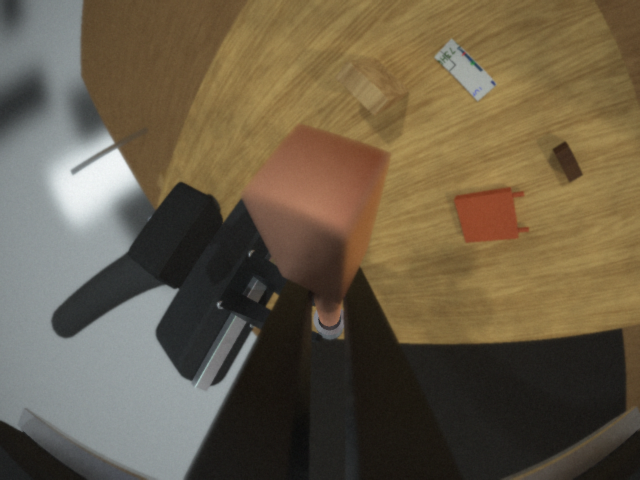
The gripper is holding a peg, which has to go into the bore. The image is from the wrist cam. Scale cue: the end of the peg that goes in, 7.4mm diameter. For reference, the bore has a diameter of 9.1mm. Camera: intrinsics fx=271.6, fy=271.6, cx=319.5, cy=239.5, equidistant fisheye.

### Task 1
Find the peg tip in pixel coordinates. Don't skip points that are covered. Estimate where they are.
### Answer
(329, 316)

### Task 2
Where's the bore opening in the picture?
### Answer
(329, 319)

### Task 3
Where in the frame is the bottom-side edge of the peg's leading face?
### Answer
(329, 325)

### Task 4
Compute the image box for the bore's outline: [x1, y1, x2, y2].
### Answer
[318, 308, 341, 330]

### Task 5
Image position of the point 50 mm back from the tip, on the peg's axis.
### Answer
(326, 268)

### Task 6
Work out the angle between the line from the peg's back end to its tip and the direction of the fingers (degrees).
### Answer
64 degrees

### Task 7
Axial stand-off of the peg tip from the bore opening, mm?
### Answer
Unclear from nearly end-on: probably 3 to 15 mm. A look from the side would help.

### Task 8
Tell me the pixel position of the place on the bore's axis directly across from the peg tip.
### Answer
(329, 314)

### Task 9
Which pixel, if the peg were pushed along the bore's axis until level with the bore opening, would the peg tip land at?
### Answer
(329, 320)

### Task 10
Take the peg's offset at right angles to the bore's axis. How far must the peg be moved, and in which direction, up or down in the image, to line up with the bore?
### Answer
1 mm up

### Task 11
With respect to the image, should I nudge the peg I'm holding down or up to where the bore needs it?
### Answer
up
